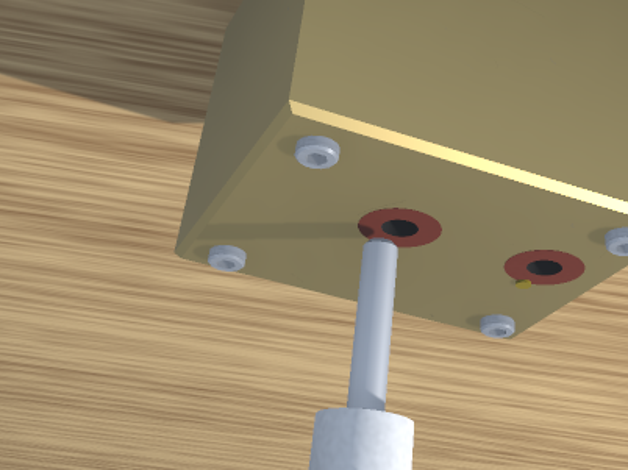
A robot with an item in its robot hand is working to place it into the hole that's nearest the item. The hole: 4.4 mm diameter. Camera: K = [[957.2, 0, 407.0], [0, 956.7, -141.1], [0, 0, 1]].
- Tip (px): (381, 242)
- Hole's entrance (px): (399, 228)
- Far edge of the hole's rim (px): (399, 236)
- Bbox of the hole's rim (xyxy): [381, 219, 418, 236]
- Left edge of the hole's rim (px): (381, 226)
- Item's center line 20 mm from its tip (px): (362, 441)
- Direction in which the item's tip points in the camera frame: [0.08, -0.76, 0.65]
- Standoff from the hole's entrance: 1.4 mm
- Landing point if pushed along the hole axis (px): (382, 230)

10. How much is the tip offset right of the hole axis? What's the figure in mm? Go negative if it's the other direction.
-2.0

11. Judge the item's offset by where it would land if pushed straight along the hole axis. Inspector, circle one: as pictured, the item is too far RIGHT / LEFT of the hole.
Left

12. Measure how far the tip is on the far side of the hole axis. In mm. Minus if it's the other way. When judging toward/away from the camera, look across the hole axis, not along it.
0.9

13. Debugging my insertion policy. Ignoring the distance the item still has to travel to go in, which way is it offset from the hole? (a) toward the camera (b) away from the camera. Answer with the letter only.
b

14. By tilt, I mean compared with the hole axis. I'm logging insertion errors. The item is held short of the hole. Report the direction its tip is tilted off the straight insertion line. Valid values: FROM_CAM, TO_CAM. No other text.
TO_CAM

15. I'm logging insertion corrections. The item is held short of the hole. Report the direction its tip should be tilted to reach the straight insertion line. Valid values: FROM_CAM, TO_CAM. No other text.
FROM_CAM
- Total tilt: 6°
